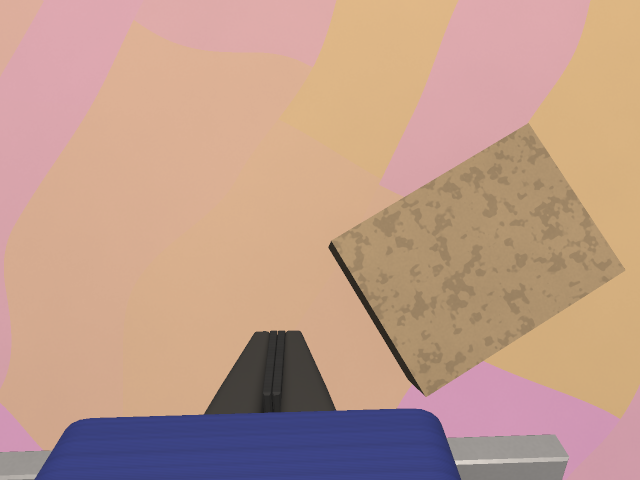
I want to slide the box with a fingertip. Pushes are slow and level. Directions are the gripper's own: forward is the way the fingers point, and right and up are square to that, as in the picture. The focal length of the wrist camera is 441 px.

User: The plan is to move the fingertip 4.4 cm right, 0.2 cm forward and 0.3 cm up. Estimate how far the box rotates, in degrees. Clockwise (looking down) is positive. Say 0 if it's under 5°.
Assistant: -15
